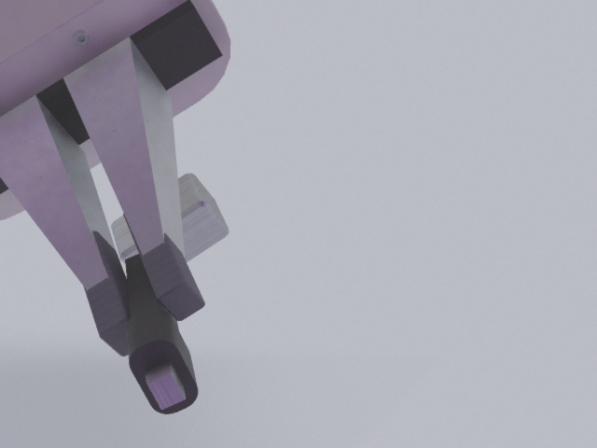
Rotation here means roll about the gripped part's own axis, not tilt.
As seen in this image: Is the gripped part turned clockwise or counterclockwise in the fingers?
clockwise
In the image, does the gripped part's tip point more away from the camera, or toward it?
toward
